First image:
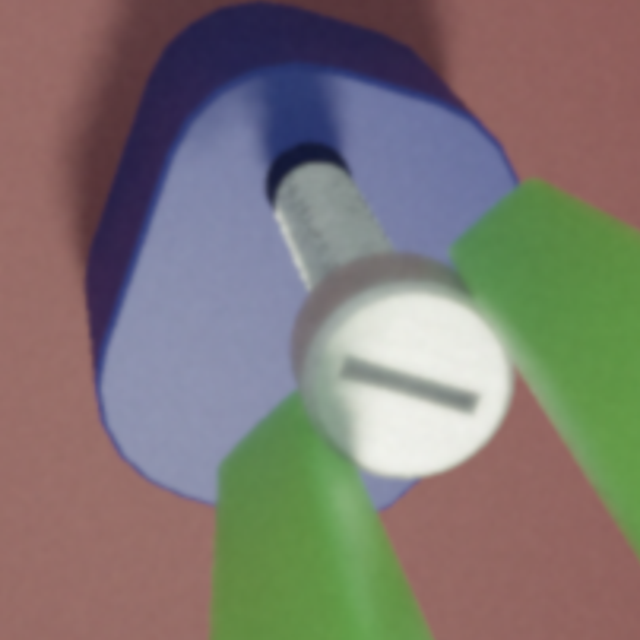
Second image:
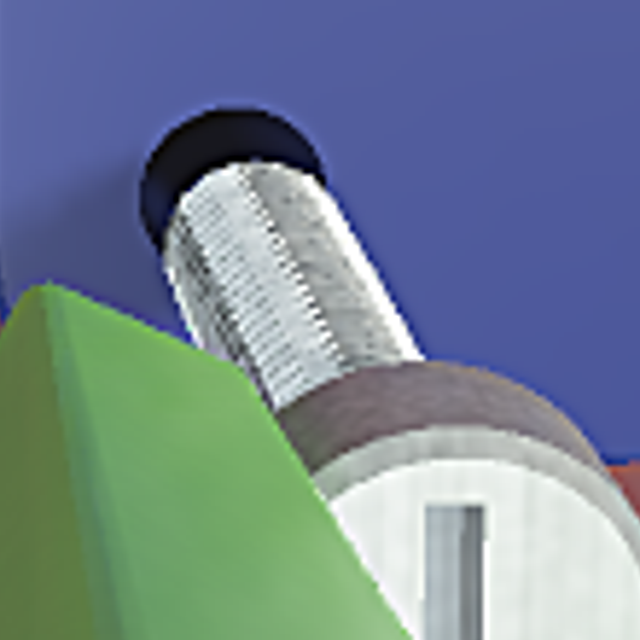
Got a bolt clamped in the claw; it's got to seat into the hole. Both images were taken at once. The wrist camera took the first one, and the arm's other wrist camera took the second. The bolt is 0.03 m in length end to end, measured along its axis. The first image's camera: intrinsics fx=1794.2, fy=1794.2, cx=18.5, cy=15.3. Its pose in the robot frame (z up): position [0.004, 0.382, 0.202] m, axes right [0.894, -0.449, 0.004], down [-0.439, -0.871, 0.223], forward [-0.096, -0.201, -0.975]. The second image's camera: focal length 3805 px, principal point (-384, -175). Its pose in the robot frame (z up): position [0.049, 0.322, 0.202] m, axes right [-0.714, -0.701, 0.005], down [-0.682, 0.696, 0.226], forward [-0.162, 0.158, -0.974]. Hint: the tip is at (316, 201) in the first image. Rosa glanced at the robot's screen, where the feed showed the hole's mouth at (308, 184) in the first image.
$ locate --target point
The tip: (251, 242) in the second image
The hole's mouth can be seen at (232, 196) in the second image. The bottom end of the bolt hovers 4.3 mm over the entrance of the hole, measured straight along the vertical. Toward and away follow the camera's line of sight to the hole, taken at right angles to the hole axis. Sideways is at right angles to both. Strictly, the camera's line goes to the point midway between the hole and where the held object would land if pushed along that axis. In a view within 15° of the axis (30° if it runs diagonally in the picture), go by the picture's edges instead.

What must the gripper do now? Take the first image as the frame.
It's lined up and straight, so slide it straight in.
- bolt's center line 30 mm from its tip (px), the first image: (408, 381)
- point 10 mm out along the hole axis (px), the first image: (332, 231)
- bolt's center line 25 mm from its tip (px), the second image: (407, 556)
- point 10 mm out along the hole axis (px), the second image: (284, 297)
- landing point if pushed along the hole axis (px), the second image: (230, 200)
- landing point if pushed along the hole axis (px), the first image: (306, 182)
